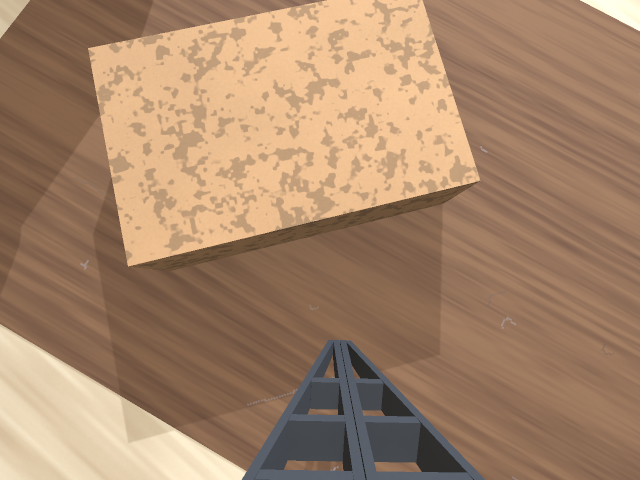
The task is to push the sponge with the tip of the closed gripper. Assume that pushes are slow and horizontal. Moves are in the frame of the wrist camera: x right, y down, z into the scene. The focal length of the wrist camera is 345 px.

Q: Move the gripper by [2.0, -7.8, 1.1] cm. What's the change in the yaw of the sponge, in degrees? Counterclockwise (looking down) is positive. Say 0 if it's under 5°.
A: 32
